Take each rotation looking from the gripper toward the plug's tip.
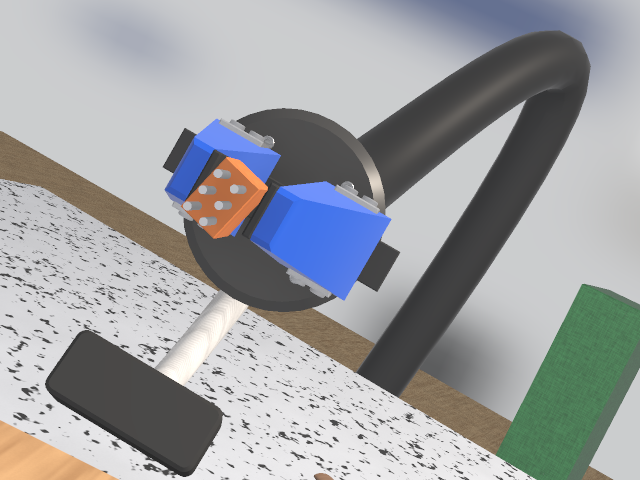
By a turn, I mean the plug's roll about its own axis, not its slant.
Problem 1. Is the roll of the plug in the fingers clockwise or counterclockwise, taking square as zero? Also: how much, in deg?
Counterclockwise, 14°

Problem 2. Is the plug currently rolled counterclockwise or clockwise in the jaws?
Counterclockwise
